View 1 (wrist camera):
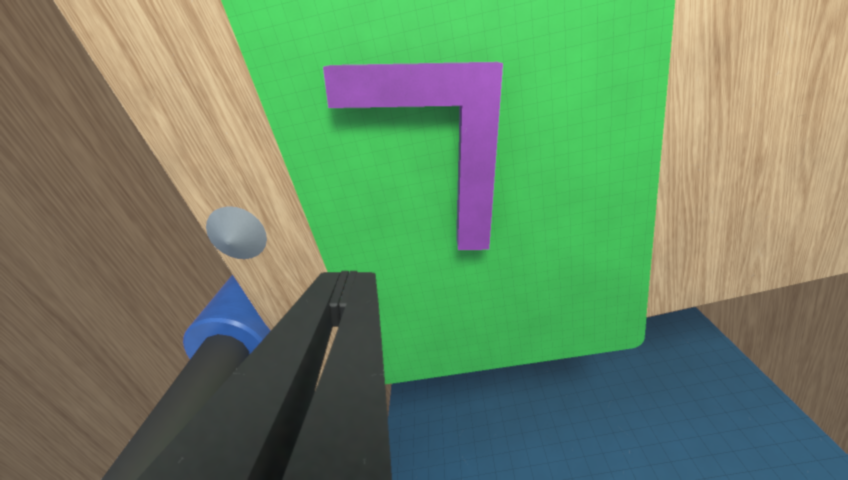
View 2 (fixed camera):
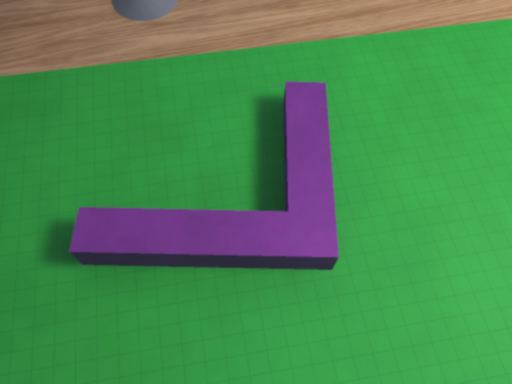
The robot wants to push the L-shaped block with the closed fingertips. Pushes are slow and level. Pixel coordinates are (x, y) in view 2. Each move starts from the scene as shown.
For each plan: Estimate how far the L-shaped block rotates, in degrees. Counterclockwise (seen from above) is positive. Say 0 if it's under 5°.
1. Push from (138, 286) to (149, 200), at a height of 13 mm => -24
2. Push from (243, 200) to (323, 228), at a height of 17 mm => 0
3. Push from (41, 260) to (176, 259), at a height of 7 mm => 9
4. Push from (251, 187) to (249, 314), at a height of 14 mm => 0
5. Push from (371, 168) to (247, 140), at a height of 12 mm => 26
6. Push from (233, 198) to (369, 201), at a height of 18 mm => 0
